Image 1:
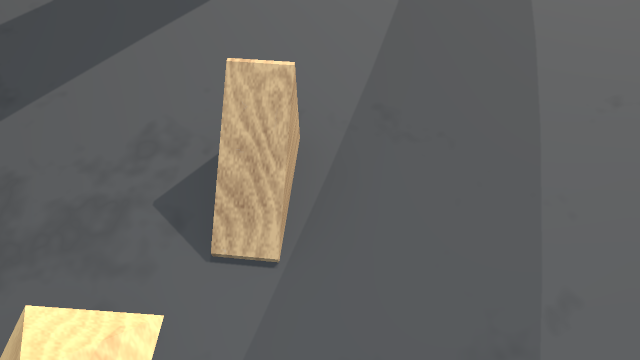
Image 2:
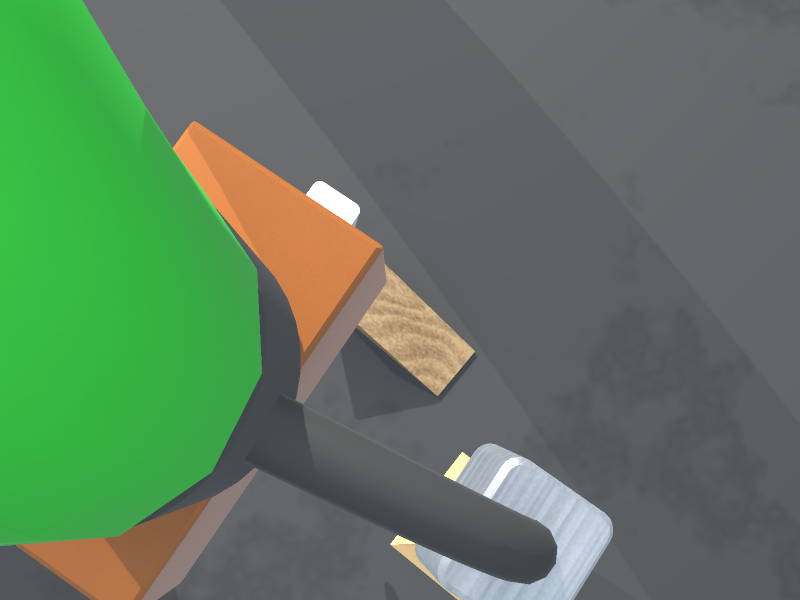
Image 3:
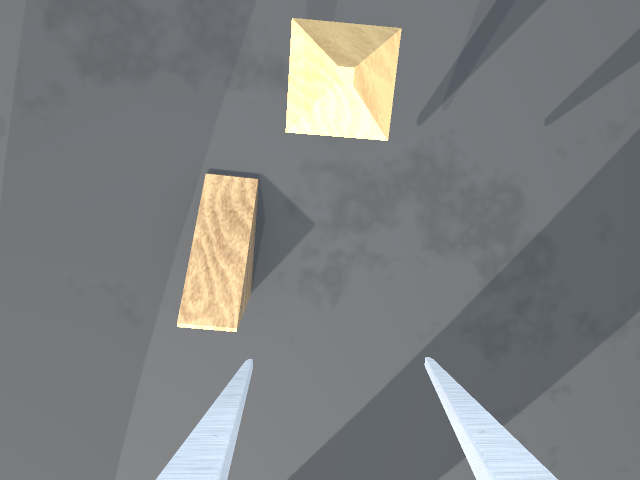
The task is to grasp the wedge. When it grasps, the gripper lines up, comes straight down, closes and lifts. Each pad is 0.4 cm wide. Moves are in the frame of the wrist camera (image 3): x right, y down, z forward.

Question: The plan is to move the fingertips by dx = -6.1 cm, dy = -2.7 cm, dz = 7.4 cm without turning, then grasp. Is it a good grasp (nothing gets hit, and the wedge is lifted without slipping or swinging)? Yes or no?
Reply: Yes

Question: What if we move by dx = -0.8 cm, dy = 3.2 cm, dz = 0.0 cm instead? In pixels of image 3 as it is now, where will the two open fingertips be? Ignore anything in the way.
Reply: (231, 451) and (403, 449)

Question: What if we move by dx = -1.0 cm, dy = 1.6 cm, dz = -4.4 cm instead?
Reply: (183, 479) and (429, 474)
